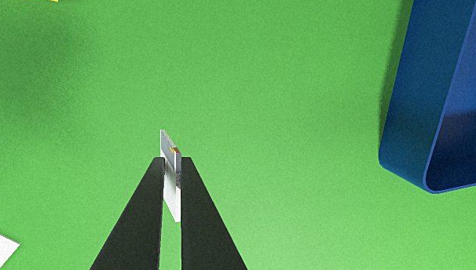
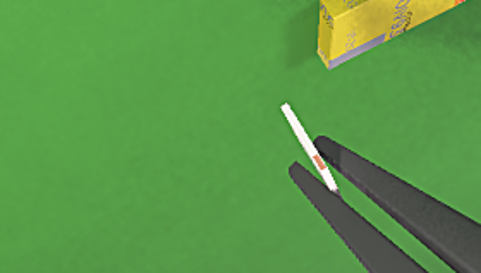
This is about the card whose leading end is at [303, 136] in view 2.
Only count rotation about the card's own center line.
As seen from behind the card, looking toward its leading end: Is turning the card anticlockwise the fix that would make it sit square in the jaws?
No
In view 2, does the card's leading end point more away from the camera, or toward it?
Toward
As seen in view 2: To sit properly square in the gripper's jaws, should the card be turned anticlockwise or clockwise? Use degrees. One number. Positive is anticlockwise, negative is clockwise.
+17
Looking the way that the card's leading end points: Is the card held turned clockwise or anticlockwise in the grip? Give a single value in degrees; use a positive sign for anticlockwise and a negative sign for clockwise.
+17
